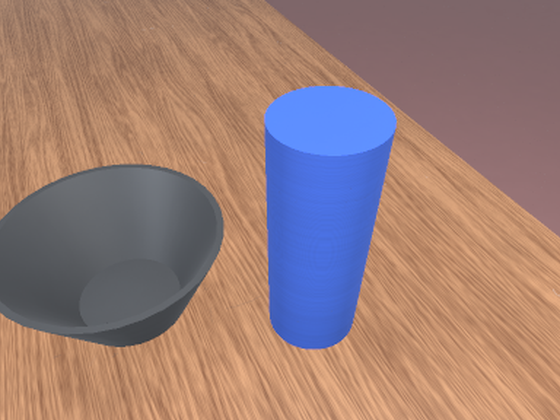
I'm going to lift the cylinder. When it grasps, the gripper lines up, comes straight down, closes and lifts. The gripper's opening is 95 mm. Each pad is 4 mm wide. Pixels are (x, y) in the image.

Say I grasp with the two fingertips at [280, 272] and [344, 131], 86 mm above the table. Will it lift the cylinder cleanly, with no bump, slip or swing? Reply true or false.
true
